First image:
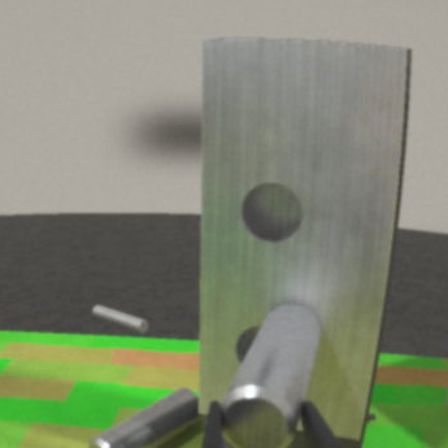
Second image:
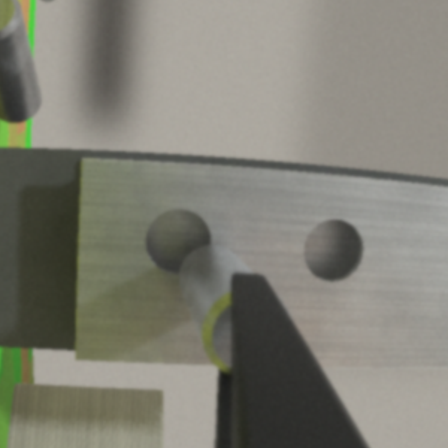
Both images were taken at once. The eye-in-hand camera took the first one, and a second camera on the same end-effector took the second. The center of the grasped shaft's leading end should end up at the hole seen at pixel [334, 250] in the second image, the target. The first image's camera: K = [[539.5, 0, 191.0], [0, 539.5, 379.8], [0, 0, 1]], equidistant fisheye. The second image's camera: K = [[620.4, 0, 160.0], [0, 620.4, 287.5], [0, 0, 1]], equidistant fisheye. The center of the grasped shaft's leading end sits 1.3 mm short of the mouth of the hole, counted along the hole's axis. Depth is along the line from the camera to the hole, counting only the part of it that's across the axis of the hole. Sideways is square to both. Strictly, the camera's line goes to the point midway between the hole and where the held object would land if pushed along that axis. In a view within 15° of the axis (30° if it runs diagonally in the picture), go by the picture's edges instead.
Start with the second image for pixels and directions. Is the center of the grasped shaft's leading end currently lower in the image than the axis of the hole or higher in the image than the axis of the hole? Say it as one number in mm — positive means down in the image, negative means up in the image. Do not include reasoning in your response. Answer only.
7.8
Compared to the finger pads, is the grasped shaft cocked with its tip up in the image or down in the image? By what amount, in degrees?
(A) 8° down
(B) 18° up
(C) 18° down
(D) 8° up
C
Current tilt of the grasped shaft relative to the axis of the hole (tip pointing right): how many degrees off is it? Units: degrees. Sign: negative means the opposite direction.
0
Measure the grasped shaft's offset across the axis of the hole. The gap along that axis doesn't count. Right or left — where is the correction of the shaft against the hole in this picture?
Right
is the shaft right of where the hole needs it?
no
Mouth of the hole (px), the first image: [271, 213]
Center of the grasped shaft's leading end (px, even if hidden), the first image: [292, 330]
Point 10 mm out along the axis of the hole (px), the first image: [266, 218]
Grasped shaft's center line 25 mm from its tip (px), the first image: [281, 360]
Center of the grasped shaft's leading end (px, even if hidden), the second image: [210, 276]
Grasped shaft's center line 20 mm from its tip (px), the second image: [220, 290]
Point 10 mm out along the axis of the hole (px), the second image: [344, 255]
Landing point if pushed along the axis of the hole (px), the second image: [210, 275]
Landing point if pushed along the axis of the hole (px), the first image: [292, 328]
